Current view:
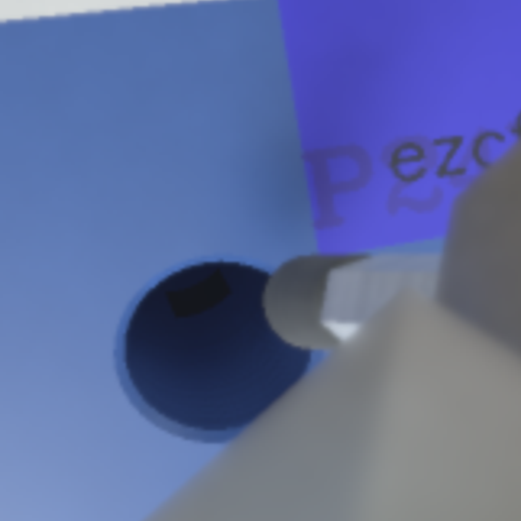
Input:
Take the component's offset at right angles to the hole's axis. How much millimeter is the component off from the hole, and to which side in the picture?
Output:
8 mm to the right
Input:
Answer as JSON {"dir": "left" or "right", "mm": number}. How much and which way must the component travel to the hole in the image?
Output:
{"dir": "left", "mm": 8}
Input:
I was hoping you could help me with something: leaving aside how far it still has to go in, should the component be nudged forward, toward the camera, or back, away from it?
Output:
back
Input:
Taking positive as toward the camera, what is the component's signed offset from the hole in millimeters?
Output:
+4 mm
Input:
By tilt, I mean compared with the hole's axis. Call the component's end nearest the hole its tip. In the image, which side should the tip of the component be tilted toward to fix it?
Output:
Right
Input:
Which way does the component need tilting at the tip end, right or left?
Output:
Right
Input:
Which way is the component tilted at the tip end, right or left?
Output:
Left
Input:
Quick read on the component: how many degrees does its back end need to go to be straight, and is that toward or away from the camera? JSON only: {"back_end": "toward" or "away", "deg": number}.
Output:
{"back_end": "away", "deg": 11}
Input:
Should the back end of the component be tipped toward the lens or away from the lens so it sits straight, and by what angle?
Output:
Away from the lens, 11°
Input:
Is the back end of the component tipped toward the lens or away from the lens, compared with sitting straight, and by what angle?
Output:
Toward the lens, 11°
